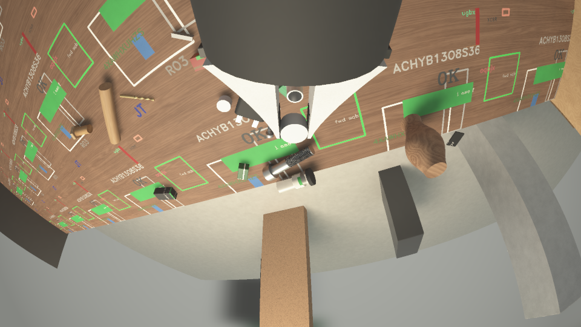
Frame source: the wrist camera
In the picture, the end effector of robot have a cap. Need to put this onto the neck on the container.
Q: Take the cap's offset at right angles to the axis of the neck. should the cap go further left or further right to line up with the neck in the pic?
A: further right

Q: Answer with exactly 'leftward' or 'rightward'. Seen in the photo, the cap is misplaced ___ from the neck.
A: leftward

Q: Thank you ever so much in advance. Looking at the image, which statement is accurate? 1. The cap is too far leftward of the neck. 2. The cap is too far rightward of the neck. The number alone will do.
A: 1
